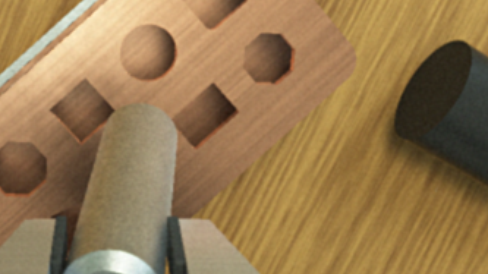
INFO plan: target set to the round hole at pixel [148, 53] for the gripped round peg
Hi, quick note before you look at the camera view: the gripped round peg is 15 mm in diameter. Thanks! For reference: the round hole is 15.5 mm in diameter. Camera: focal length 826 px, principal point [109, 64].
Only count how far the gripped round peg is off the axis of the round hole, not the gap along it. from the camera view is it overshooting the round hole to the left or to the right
to the left

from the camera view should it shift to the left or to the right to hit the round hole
to the right

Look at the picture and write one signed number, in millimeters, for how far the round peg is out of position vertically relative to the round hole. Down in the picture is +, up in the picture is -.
+10 mm

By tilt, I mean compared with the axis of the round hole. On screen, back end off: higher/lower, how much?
Lower, 13°

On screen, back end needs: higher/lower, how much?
Higher, 13°

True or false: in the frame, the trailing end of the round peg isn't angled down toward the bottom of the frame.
False

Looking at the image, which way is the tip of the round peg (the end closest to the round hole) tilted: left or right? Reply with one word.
right
